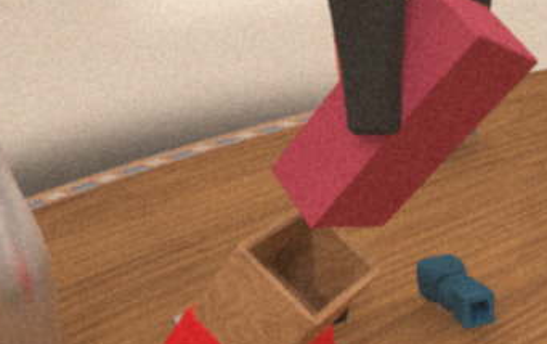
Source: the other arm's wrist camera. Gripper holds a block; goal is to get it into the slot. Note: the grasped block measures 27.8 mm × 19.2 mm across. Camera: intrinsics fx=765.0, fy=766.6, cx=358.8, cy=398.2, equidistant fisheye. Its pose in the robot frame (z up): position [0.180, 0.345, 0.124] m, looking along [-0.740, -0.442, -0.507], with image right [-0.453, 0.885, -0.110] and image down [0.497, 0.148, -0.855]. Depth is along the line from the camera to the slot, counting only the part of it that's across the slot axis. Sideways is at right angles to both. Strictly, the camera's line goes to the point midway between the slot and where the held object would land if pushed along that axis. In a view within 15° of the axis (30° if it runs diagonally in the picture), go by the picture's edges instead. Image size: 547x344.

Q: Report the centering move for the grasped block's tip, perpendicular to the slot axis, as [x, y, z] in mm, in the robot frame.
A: [0.4, 4.9, -4.9]
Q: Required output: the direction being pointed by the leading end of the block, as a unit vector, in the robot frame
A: [0.09, -0.71, -0.70]
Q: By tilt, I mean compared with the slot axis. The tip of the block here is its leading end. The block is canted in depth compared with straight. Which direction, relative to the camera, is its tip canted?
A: Toward the camera
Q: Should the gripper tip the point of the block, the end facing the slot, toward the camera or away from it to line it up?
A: Away from it
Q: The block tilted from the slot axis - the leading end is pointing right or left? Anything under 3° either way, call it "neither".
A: neither
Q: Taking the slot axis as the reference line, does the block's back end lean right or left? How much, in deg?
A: right, 1°
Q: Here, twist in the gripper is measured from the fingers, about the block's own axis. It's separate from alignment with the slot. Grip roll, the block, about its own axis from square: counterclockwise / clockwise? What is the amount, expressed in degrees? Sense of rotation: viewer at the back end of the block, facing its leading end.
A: clockwise, 8°
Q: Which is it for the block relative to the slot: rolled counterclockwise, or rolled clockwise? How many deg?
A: clockwise, 20°
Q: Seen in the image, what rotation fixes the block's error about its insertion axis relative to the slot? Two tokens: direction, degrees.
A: anticlockwise 20
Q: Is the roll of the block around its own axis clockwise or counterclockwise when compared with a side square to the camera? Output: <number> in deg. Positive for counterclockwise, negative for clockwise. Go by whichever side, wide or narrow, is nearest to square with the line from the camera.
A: -30
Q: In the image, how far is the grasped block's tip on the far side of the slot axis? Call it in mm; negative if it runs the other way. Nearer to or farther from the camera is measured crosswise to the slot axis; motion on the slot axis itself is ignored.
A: +1.6
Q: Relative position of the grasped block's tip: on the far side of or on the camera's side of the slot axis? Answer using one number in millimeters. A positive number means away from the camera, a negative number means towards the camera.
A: +1.6
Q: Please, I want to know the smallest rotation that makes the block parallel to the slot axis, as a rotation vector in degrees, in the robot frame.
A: [0, 4, -4]
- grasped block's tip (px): [327, 199]
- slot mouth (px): [314, 257]
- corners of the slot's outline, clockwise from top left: [249, 248], [314, 208], [373, 267], [315, 315]
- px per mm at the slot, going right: 3.9
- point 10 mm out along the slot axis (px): [335, 233]
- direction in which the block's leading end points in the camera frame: [-0.59, 0.54, 0.60]
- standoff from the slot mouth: 15.3 mm
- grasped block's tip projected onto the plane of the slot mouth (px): [296, 238]
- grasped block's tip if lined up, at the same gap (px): [346, 219]
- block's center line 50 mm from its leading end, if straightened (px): [452, 51]
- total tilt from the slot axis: 5°
